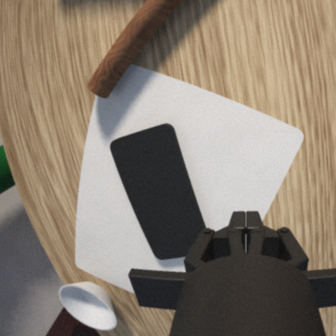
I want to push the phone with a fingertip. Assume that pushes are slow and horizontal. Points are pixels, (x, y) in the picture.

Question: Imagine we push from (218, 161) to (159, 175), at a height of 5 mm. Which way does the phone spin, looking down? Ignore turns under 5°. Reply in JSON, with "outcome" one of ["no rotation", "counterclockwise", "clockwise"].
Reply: {"outcome": "counterclockwise"}
